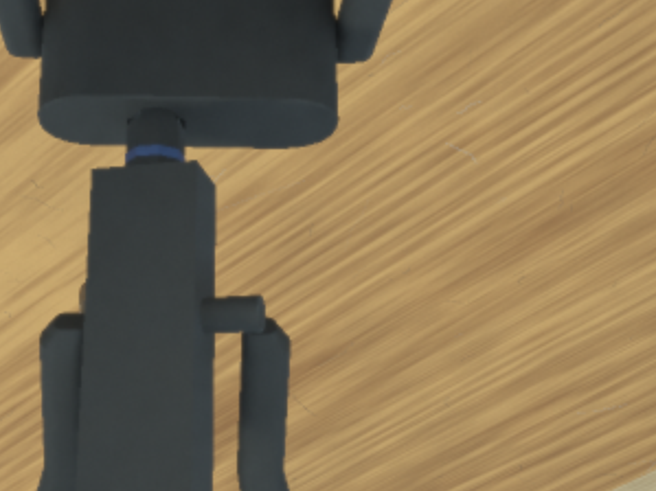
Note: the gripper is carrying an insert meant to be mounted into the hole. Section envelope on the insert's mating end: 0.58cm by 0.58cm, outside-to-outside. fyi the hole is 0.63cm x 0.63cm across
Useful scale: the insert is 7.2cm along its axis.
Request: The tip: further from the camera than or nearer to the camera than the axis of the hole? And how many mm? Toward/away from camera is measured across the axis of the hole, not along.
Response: Nearer, 3 mm

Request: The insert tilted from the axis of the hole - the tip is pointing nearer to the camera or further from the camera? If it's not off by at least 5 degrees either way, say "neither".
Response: neither
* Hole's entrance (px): (156, 124)
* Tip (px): (156, 115)
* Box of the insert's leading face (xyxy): [136, 107, 176, 123]
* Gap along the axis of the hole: 0 mm
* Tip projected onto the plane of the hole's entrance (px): (156, 114)
